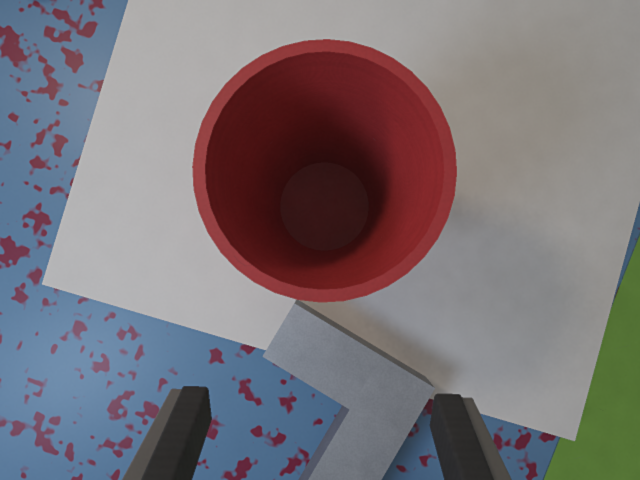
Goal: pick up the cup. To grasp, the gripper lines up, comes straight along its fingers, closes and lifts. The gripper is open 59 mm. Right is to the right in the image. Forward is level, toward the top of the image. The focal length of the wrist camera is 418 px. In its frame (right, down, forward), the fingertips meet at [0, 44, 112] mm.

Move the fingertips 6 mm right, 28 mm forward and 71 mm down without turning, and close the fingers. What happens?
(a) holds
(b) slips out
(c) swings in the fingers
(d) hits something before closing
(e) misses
e
